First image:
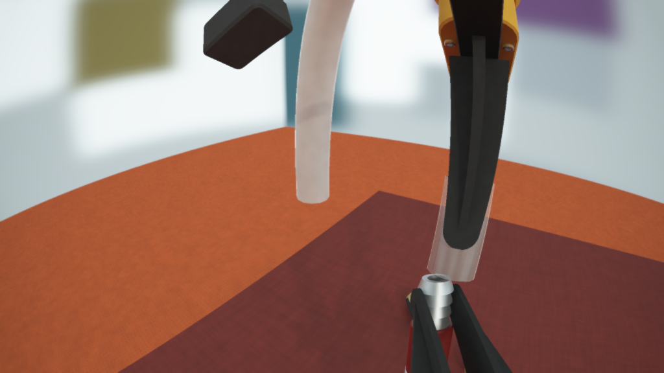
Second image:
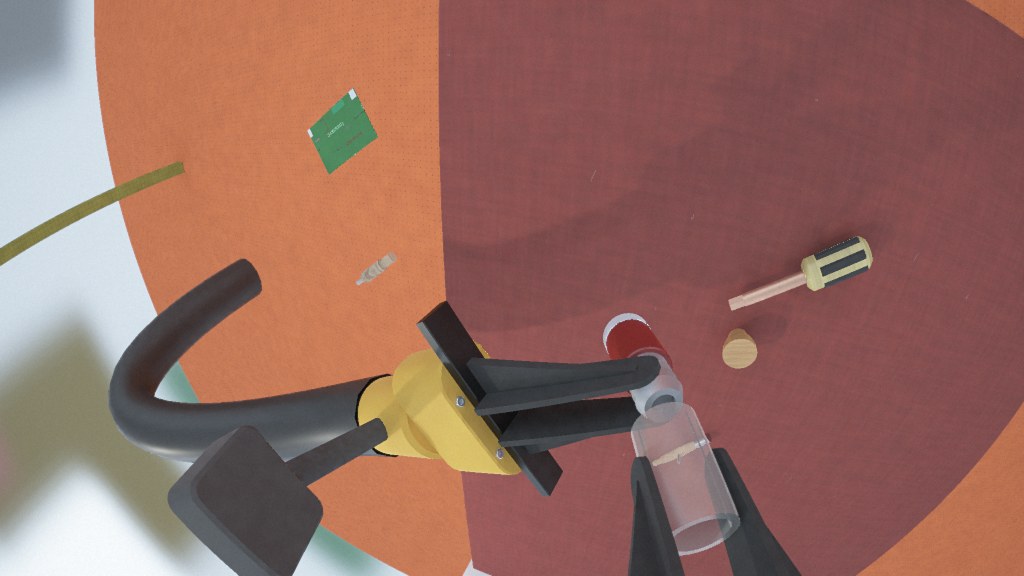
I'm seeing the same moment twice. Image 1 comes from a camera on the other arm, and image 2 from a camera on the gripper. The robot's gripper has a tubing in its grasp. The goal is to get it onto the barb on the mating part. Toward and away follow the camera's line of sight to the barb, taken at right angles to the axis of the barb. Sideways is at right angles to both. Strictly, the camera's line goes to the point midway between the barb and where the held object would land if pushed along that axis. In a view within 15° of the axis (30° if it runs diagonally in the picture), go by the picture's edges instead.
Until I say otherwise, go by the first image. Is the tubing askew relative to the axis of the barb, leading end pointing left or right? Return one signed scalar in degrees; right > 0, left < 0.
-11
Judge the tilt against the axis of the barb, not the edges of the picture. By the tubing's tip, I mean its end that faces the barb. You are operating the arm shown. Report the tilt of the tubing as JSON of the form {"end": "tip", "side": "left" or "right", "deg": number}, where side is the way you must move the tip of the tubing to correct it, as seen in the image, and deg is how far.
{"end": "tip", "side": "right", "deg": 11}
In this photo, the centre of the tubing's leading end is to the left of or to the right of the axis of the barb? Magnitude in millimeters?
Right, 7 mm
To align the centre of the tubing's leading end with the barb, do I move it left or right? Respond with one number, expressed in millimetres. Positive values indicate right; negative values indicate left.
-7
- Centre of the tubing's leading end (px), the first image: (450, 272)
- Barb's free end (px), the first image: (436, 278)
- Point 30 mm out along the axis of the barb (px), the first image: (438, 214)
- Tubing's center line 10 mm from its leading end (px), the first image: (455, 252)
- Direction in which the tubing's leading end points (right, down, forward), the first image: [-0.16, 0.99, 0.04]
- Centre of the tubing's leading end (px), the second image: (663, 426)
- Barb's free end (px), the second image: (664, 405)
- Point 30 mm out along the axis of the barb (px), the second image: (692, 462)
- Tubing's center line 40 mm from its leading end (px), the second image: (697, 525)
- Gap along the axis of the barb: 3 mm
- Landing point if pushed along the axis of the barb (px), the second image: (661, 421)
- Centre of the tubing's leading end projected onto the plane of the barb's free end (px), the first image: (450, 278)
